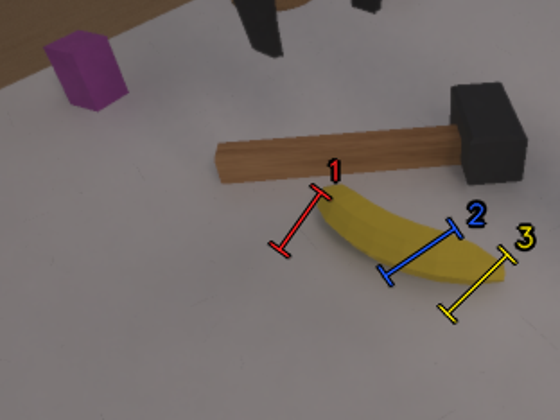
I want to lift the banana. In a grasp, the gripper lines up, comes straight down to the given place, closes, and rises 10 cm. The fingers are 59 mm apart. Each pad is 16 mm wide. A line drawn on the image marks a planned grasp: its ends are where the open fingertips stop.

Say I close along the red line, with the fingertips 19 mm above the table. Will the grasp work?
No.
